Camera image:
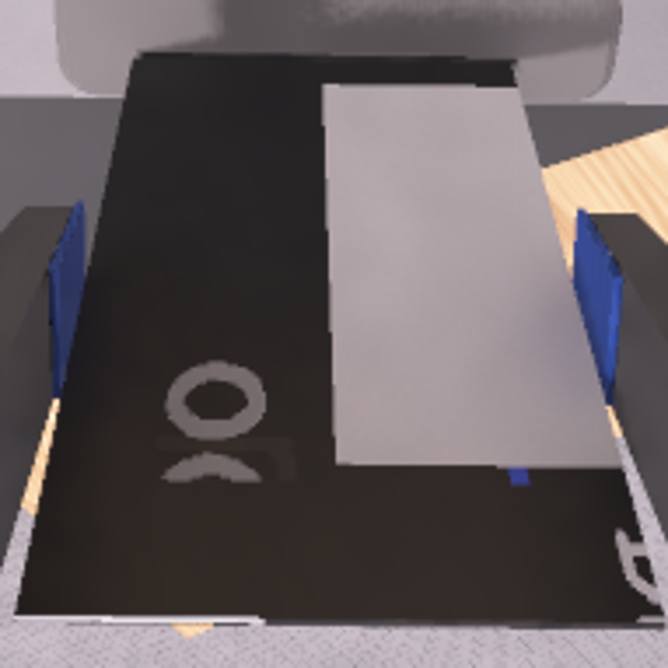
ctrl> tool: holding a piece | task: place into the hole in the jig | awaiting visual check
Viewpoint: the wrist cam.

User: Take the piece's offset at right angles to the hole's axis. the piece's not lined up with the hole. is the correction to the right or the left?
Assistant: to the right
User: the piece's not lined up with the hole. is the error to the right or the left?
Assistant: to the left
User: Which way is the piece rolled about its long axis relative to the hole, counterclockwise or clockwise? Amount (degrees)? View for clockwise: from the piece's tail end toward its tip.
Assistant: 0 degrees
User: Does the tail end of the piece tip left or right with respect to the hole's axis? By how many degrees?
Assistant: 0 degrees
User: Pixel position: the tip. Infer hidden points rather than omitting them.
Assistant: [321, 62]
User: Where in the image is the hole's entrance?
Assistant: [330, 61]
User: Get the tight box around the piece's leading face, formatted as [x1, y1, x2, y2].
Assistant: [142, 57, 501, 67]
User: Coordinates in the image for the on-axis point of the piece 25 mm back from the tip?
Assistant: [325, 170]
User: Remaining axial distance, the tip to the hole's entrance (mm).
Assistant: 1 mm
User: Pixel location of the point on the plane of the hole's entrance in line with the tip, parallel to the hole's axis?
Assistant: [321, 57]
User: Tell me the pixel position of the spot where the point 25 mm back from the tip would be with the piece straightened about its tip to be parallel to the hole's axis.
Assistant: [325, 170]
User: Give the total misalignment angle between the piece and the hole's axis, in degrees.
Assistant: 0
